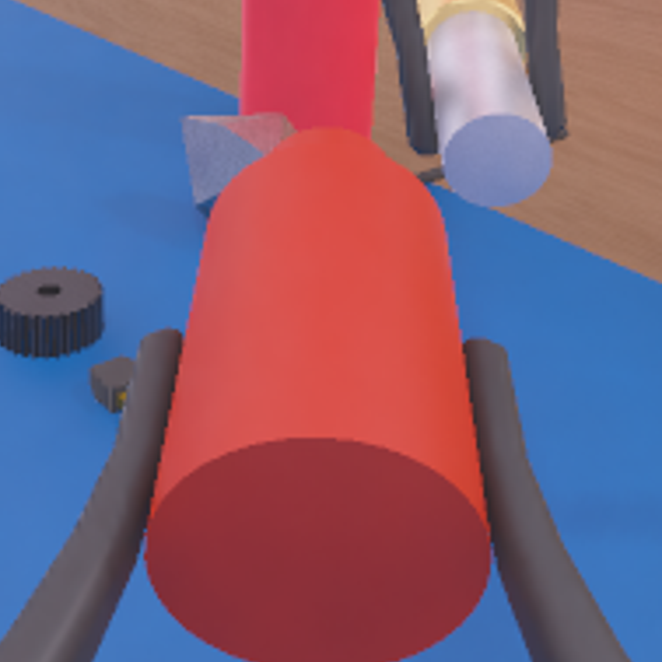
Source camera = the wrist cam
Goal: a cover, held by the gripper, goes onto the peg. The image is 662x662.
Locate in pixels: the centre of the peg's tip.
(497, 161)
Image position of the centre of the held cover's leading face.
(327, 186)
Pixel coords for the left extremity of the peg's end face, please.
(442, 167)
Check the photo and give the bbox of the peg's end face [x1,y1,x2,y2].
[442, 113, 552, 206]
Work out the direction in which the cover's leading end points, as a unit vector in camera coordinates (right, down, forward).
[0.02, -0.48, 0.87]
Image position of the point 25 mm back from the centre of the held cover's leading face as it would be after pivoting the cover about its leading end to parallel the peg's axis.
(324, 292)
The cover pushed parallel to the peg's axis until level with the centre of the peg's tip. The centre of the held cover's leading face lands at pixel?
(327, 173)
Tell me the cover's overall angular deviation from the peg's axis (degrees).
0
